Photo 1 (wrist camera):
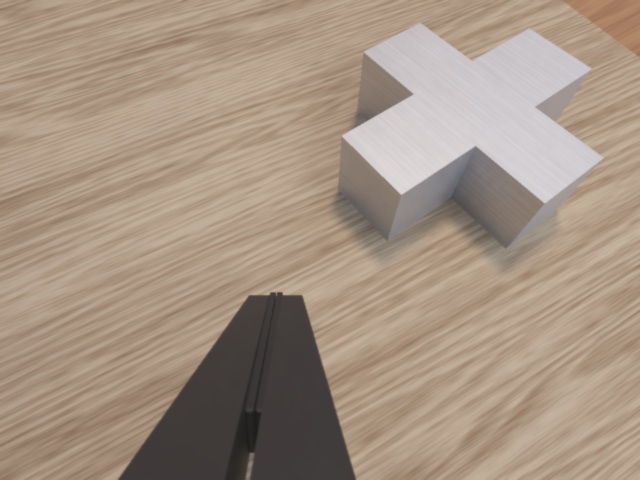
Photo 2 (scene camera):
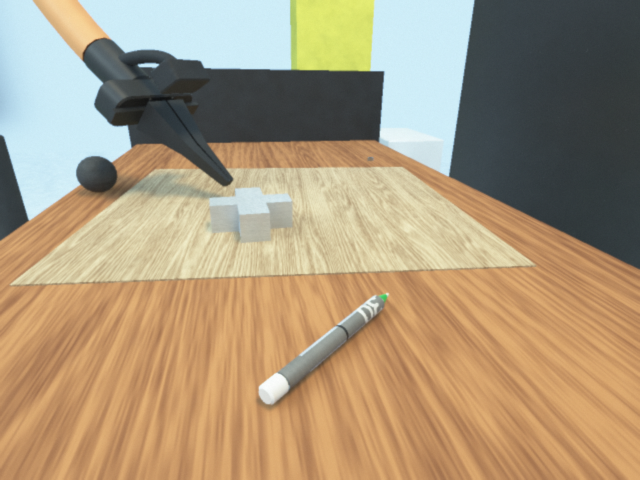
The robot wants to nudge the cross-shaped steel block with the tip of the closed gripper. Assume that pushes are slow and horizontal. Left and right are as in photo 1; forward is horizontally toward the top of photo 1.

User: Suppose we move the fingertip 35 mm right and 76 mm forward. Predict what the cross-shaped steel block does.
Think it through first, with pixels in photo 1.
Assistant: The push goes from (277, 308) to (391, 91).
In photo 1, it goes mostly up.
The center of mass is at (461, 130). Projected to the push's height, it's at (468, 114).
The push's line passes left of the center of mass.
Pushing up, left of the center of mass, turns it clockwise.
Answer: It slides, and turns clockwise by about 30° (seen from above).
